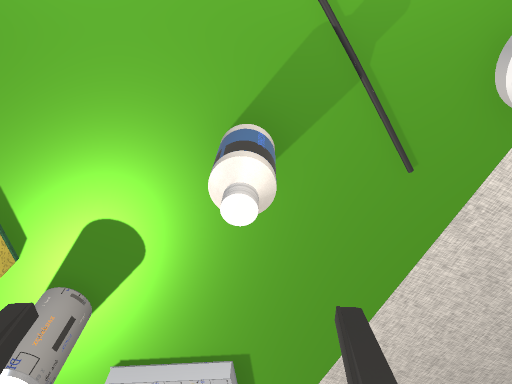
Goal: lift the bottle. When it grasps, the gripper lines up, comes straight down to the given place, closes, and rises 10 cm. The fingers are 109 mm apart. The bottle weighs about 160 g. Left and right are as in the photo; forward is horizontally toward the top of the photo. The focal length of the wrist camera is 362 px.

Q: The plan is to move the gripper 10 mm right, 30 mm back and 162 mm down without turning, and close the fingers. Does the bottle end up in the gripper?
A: Yes.

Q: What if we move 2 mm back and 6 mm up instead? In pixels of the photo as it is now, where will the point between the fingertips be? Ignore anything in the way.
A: (181, 328)

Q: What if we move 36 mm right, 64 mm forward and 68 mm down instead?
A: (282, 89)
